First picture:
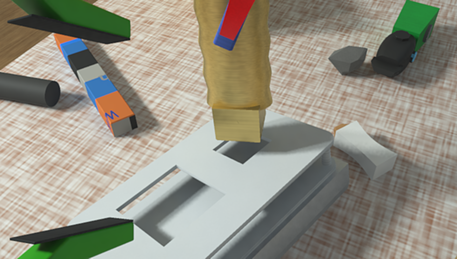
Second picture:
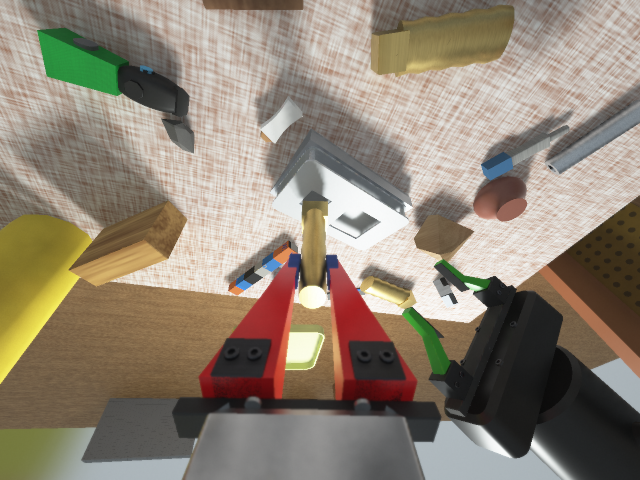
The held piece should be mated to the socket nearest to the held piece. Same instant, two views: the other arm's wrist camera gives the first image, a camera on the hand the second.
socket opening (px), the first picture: (242, 145)
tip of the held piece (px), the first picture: (241, 127)
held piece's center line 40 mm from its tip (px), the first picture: (235, 60)
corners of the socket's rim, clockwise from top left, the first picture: (212, 149), (241, 127), (272, 140), (242, 164)
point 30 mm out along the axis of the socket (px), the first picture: (231, 97)
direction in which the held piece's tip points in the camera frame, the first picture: [0.09, 0.78, 0.63]
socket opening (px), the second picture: (315, 202)
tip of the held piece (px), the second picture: (315, 210)
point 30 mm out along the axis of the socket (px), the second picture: (312, 226)
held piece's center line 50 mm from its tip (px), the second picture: (313, 251)
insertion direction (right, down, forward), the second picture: [0.06, -0.81, 0.59]
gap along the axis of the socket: 11.7 mm
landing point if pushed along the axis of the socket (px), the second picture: (315, 201)
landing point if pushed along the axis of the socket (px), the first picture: (245, 145)
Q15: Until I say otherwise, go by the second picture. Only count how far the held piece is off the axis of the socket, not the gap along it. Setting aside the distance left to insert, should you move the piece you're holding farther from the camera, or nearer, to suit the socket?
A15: Farther
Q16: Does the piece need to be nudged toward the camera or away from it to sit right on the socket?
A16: Away from it
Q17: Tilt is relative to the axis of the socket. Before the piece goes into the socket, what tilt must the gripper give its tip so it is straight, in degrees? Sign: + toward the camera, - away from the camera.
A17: +7°
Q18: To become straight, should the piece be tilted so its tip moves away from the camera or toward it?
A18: It should be tilted so its tip moves toward the camera.
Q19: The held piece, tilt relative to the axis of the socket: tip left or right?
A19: left
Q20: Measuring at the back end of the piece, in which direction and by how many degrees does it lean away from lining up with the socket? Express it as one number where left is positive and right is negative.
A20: -2°
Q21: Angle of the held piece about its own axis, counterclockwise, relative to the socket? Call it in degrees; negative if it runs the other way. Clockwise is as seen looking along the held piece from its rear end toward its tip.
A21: +34
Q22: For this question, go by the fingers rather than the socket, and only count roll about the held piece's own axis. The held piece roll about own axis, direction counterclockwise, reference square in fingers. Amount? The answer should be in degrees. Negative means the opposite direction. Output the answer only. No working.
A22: 0
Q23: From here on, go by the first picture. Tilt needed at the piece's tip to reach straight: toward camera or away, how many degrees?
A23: Toward, 5°
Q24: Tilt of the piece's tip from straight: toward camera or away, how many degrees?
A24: Away, 5°
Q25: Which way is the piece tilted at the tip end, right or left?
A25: Left
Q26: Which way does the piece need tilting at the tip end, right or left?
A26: Right
